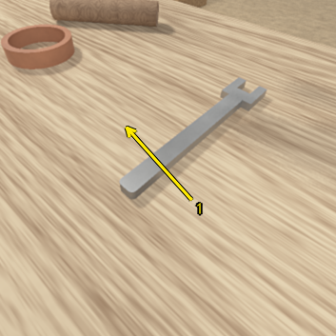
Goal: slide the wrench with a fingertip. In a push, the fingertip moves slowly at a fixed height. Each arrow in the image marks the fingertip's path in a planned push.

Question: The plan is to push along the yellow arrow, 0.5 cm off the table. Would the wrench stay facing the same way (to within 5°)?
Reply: No.
